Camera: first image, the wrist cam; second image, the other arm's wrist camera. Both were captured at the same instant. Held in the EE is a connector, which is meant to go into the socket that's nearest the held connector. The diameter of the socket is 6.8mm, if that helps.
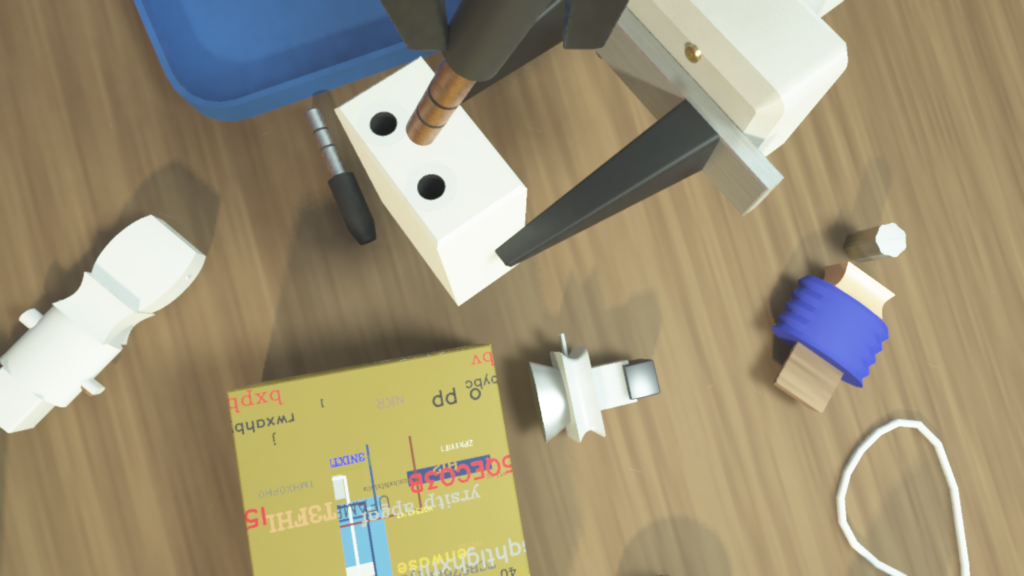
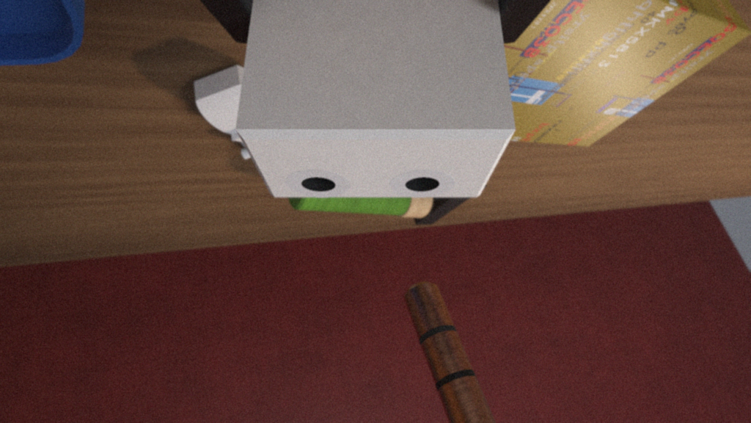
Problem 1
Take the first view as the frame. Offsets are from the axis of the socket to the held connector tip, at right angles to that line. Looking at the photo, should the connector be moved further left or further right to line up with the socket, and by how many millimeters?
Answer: Further left, 0.9 mm
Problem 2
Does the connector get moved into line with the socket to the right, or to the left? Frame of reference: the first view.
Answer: left
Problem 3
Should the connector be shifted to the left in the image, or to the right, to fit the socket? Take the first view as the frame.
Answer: It should be shifted to the left.
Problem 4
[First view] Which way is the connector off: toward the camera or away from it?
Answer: Away from the camera, 1.9 mm.
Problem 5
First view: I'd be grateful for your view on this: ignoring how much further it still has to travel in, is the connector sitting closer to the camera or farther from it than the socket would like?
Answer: farther
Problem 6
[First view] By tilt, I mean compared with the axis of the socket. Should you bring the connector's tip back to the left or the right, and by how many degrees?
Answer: The right, 22°
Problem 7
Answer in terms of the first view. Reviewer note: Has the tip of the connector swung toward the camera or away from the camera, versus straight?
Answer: The tip has swung 10° away from the camera.
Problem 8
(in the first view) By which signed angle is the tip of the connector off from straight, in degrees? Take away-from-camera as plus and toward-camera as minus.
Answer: +10°
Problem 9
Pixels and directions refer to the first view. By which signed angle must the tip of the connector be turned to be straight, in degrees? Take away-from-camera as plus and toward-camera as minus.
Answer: -10°
